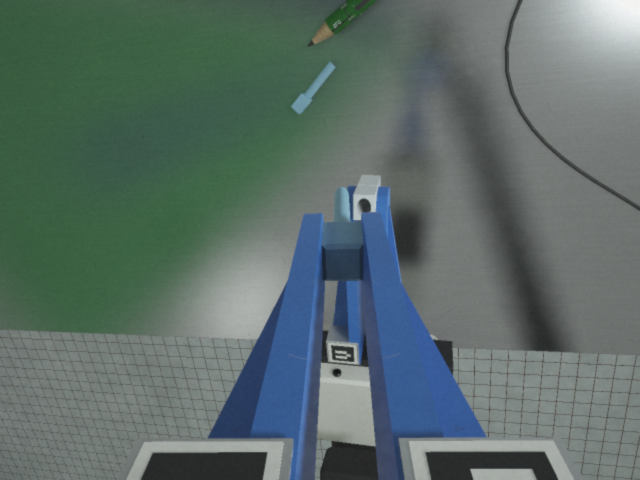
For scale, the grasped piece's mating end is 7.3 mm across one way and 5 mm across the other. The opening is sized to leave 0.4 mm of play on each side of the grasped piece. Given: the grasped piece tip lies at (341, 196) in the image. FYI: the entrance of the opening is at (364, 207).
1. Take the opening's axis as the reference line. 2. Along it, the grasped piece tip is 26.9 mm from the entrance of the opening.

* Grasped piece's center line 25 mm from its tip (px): (342, 222)
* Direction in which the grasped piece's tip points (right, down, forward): [0.02, -0.40, 0.92]
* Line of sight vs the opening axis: 21°
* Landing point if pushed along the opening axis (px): (352, 175)
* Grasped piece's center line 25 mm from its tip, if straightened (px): (328, 223)

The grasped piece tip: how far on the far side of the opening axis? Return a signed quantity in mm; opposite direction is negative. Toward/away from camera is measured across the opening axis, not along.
-10.7

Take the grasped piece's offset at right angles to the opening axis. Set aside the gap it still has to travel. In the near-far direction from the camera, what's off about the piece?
It's too near the camera.

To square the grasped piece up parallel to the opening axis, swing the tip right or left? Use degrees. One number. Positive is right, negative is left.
9

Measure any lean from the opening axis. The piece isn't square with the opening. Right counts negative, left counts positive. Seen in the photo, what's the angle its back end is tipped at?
-9°

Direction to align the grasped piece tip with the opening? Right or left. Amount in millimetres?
Right, 9.3 mm

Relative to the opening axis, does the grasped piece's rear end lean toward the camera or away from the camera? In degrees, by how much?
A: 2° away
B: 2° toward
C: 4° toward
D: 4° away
C

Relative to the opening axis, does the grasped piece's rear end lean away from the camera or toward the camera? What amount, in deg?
Toward, 4°
